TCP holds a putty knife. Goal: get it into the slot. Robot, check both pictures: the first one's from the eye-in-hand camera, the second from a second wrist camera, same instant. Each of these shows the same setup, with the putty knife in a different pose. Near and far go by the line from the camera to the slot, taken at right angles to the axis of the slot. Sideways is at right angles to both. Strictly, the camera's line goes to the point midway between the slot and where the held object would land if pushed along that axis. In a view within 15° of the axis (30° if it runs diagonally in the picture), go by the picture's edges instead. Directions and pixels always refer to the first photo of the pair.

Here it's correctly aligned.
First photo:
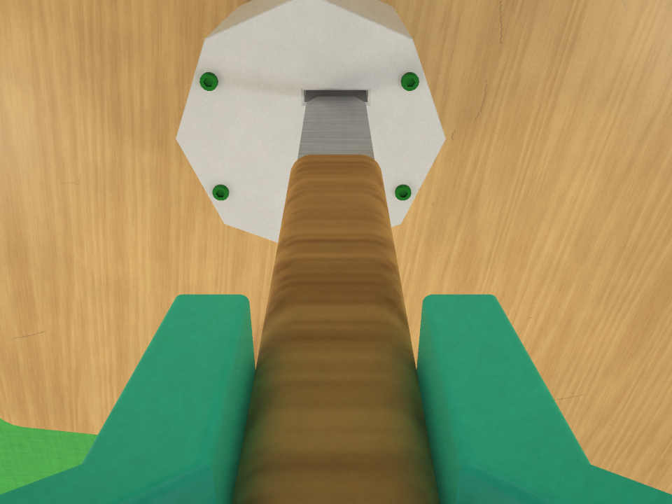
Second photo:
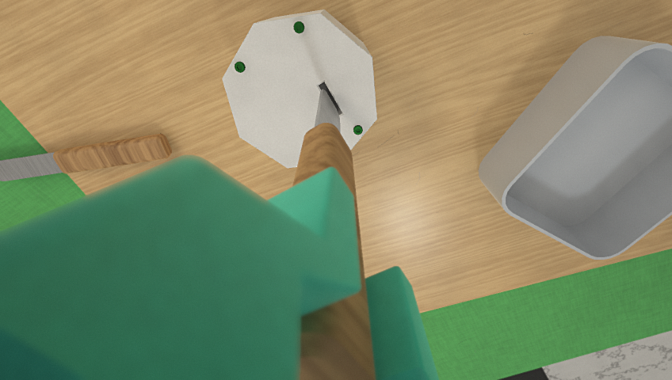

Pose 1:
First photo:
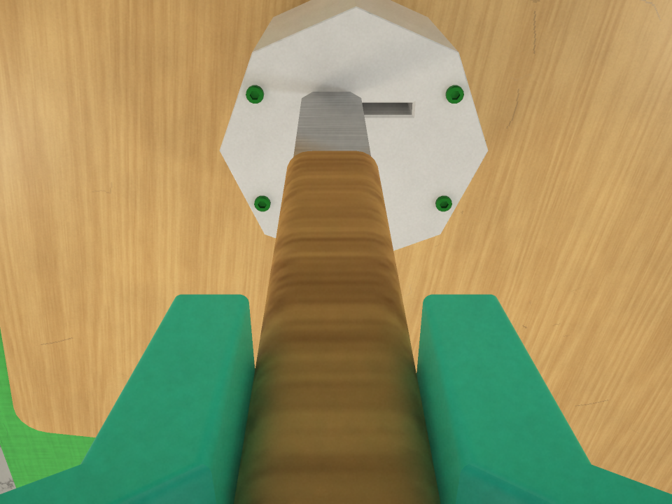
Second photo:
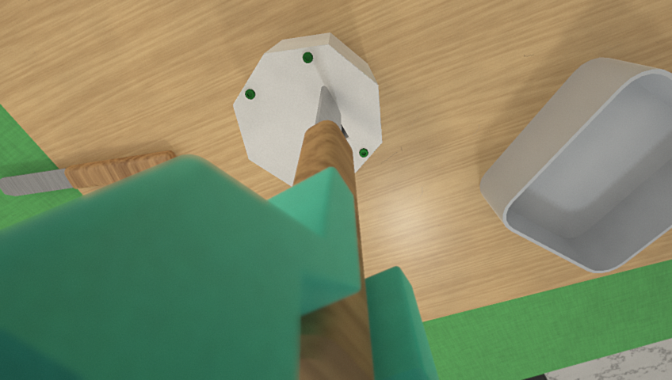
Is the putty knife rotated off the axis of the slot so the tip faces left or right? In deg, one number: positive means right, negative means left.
-1
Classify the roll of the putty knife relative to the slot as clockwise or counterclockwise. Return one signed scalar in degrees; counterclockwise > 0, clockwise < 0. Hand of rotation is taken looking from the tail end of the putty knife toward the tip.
0
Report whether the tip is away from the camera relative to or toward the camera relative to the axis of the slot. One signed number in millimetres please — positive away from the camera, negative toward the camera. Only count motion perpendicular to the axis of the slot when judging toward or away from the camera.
-6.9
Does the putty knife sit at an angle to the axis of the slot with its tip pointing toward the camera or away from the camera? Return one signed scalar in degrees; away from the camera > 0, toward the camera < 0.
-1
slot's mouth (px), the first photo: (380, 109)
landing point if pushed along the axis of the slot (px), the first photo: (331, 92)

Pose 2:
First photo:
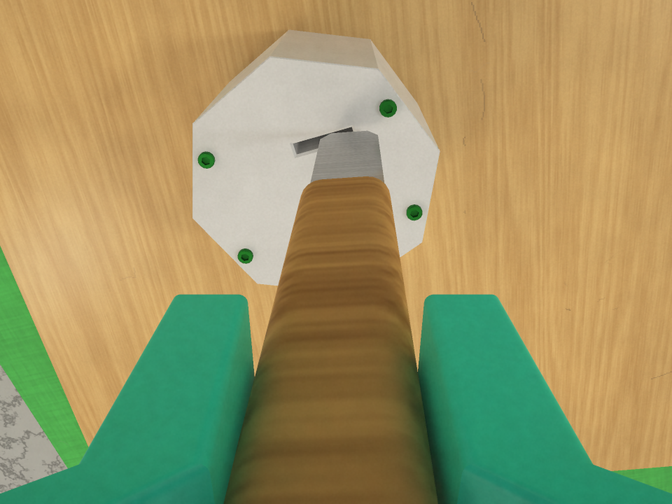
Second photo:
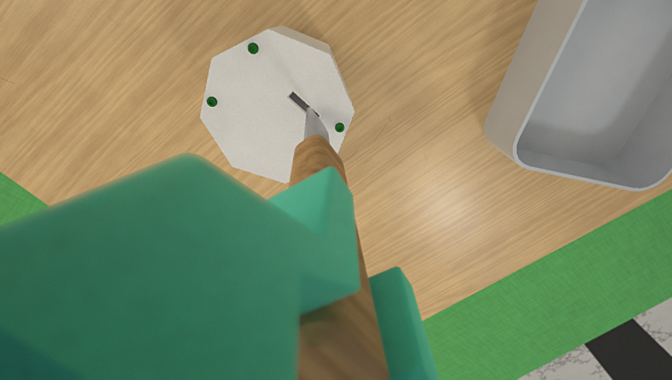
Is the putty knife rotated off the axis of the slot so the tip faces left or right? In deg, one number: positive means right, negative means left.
1
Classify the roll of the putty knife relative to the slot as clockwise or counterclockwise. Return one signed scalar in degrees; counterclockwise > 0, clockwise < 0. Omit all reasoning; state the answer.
-12
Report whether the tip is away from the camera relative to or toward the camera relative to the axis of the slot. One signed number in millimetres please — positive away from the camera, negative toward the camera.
-3.9
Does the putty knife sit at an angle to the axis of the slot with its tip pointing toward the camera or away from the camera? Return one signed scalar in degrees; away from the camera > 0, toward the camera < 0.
2
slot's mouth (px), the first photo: (323, 141)
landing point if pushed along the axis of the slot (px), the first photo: (349, 130)

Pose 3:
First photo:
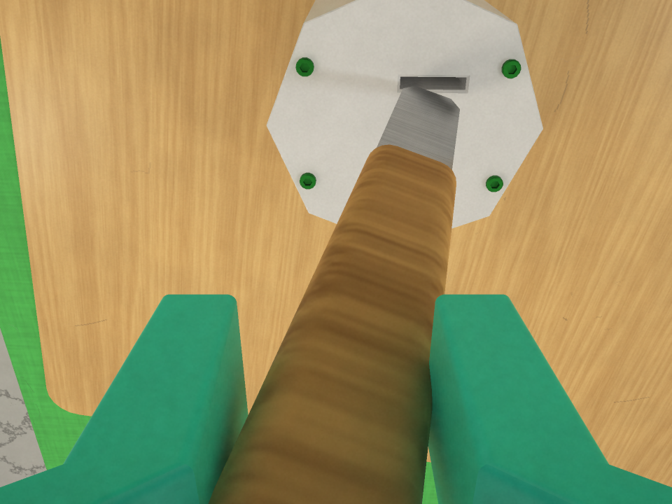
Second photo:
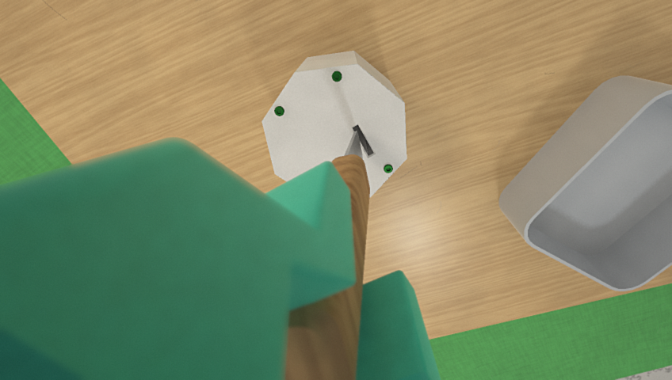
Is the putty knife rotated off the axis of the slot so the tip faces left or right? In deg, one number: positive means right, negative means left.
10
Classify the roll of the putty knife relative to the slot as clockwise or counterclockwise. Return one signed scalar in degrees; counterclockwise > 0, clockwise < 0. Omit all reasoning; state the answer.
-17
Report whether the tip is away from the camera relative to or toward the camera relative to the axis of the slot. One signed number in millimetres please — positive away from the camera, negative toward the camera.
2.1
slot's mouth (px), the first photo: (433, 84)
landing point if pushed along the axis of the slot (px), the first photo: (432, 91)
